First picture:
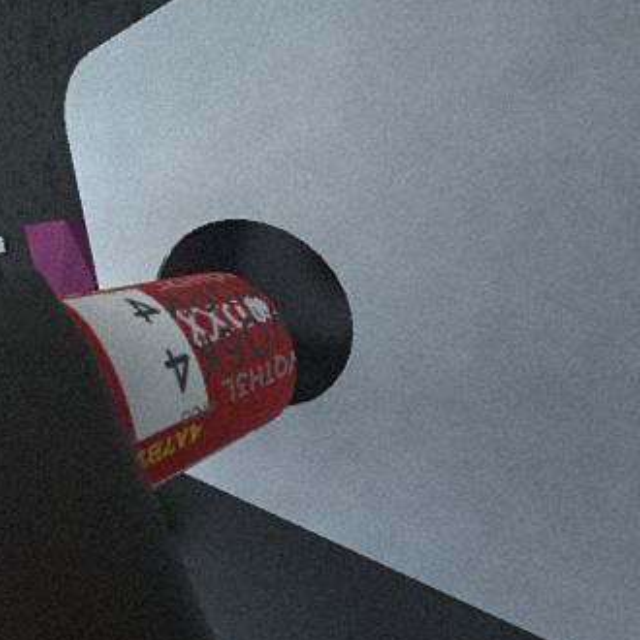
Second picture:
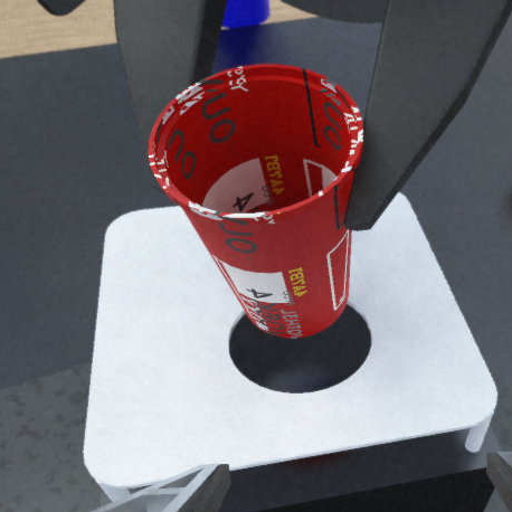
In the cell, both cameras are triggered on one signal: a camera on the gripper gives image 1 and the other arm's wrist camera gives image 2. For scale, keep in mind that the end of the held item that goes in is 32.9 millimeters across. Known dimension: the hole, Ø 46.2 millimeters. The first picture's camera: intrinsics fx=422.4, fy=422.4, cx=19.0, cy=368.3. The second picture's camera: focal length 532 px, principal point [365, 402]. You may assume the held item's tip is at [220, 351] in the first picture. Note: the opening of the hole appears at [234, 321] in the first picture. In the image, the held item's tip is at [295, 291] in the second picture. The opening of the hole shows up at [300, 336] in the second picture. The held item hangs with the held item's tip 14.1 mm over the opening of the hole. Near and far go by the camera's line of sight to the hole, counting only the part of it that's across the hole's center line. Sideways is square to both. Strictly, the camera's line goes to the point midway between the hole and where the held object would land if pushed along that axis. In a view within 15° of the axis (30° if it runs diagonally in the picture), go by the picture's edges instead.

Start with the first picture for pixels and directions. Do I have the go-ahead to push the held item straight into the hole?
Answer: Not yet. Swing the held item's rear end 12° down in the image and 6° toward the camera, pivoting on its tip. Then push it straight in.
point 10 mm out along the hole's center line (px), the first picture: [208, 338]
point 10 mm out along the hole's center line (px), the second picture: [298, 314]
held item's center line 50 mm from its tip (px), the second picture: [261, 157]
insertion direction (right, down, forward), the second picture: [-0.03, 0.60, 0.80]
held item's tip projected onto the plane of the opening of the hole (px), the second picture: [299, 324]
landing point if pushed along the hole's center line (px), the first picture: [258, 325]
